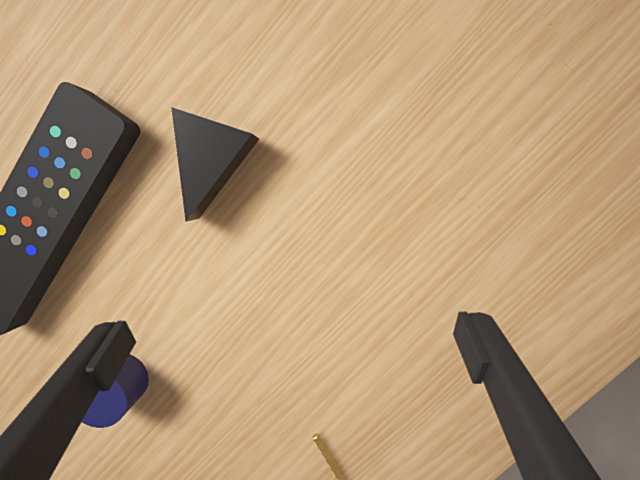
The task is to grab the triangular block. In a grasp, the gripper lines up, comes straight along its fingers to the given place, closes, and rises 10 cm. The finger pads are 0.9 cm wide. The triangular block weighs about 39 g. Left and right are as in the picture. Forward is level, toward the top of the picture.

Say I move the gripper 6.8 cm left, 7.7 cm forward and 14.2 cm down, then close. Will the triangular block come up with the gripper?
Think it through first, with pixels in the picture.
Open fingertips: [144, 128] and [276, 122]
Their height above the table: 1.8 cm
Way in: clear.
The fingers overlap it by 0.9 cm from their tips.
Width at the pads: 4.9 cm
Once gripped, the pads press on it head-on.
Weight: about 39 g
Center of mass: [209, 156]
The pads can hold that.
Answer: Yes

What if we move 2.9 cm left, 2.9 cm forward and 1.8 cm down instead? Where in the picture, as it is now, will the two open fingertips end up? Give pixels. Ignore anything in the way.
[65, 219] and [343, 209]

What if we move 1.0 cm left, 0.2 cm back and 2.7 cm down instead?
[148, 302] and [395, 295]

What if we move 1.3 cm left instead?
[86, 329] and [406, 321]

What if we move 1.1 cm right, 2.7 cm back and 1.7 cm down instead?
[201, 386] and [466, 381]

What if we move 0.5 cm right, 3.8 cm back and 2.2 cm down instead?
[191, 404] and [440, 400]

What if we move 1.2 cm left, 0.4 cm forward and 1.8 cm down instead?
[127, 294] and [398, 286]

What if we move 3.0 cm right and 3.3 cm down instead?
[263, 293] and [504, 286]

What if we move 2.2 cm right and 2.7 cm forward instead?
[206, 233] and [549, 221]
